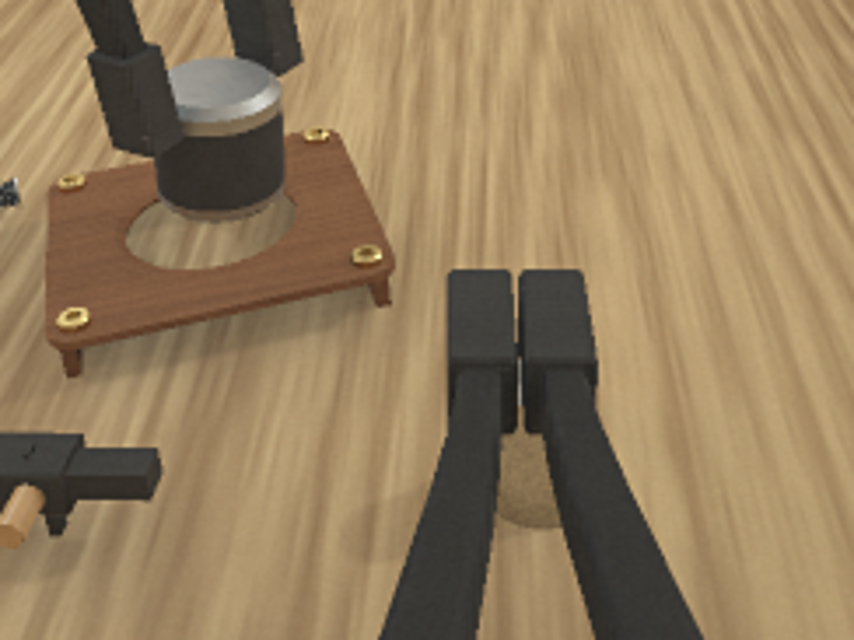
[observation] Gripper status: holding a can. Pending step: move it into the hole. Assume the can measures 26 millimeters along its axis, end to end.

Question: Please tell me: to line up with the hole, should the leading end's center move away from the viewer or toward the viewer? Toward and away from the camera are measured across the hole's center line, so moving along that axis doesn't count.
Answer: away
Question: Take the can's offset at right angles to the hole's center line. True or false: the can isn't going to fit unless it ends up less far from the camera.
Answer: False
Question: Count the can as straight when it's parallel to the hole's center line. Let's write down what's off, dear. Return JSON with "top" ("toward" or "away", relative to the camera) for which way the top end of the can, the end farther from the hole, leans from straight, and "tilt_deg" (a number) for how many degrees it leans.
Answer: {"top": "toward", "tilt_deg": 3}
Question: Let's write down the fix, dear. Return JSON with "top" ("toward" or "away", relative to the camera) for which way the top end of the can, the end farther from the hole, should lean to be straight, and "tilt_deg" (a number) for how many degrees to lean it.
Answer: {"top": "away", "tilt_deg": 3}
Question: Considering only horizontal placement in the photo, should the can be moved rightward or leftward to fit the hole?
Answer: It should be moved leftward.
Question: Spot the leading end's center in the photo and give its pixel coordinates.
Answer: [222, 193]
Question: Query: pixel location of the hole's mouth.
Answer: [211, 217]
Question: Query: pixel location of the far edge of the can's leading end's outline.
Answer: [218, 166]
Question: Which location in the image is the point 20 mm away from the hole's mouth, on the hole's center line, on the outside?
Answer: [196, 134]
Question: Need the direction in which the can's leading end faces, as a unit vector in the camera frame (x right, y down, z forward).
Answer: [-0.02, 0.90, 0.44]
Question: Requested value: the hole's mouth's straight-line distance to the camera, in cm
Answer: 27.2 cm
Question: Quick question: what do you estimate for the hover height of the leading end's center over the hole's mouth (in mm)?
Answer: 7.4
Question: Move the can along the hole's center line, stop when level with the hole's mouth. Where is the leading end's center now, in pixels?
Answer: [228, 224]
